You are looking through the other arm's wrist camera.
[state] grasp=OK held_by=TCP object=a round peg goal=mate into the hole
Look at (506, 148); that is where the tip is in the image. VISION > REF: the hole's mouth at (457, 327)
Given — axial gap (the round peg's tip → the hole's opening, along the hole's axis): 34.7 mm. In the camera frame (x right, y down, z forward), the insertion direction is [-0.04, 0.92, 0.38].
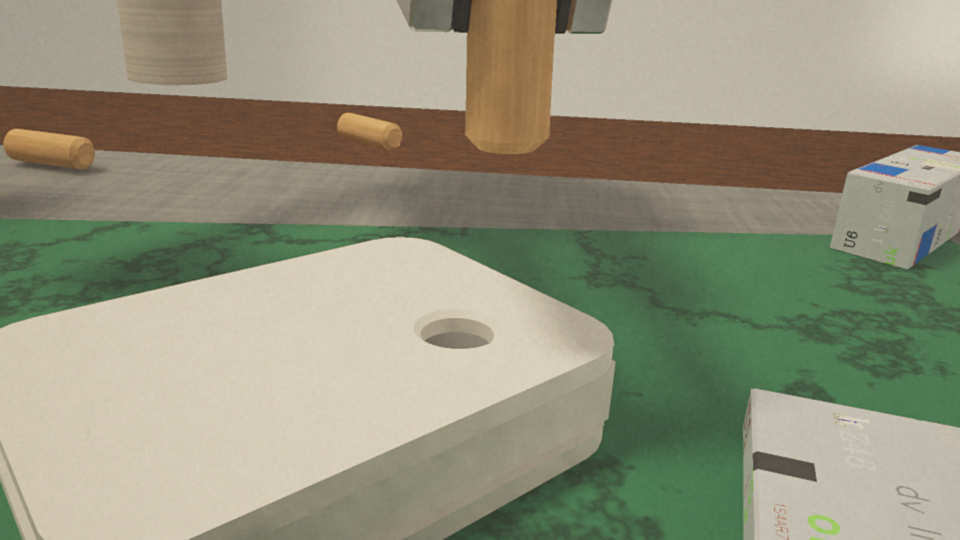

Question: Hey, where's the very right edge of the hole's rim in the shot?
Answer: (494, 329)
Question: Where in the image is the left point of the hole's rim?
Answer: (420, 326)
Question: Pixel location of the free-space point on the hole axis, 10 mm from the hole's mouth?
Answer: (459, 276)
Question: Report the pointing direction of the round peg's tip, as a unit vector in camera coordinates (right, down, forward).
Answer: [-0.02, 0.94, 0.35]
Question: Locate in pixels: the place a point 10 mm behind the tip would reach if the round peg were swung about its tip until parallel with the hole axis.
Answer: (510, 81)
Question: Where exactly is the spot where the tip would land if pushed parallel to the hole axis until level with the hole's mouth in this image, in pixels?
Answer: (495, 348)
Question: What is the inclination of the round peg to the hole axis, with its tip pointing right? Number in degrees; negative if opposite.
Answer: 1
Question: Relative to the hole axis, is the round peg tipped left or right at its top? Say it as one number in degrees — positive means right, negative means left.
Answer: -1
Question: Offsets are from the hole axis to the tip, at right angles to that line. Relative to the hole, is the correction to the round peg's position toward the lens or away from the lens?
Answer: Away from the lens
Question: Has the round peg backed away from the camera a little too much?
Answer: No
